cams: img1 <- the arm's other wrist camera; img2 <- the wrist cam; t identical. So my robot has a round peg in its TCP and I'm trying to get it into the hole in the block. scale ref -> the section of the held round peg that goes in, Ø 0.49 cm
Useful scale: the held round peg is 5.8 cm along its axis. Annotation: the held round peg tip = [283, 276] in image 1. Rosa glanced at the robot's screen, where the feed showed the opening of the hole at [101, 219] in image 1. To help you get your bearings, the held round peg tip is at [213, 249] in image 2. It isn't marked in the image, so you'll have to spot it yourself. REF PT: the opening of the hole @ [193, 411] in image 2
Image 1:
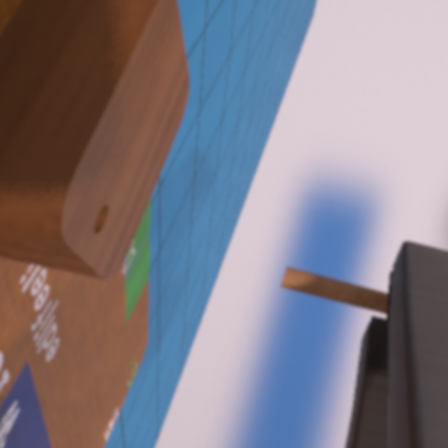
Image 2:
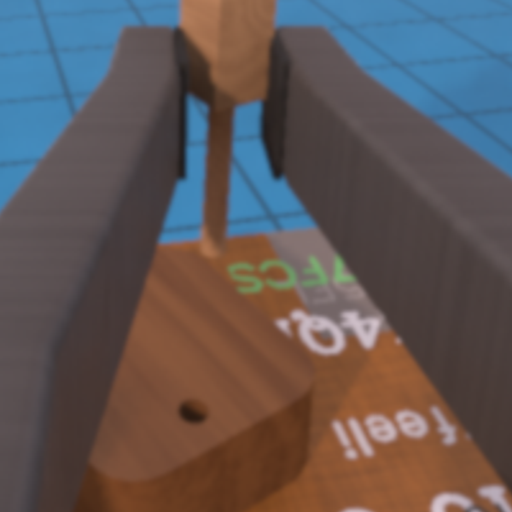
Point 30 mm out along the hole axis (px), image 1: [240, 251]
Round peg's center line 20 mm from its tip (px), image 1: [366, 298]
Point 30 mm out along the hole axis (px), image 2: [196, 289]
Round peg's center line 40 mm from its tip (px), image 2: [224, 57]
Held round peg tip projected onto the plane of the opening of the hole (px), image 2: [207, 419]
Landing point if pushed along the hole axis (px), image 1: [96, 234]

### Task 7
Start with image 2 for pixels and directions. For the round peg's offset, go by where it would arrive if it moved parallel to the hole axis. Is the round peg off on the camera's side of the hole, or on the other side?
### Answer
the camera's side

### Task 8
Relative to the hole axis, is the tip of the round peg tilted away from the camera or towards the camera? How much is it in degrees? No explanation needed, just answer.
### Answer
Away, 2°

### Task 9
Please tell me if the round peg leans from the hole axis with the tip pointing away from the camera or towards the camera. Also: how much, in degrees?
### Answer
Away, 2°

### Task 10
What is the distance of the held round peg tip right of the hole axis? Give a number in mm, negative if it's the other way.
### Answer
2.9

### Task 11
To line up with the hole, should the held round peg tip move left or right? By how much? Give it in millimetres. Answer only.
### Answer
Left, 2.9 mm

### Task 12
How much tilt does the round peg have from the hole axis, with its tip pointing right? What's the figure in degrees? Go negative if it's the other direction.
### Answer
-1

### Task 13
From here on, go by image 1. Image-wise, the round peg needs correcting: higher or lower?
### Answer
Higher

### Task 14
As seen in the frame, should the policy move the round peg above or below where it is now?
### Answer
Above
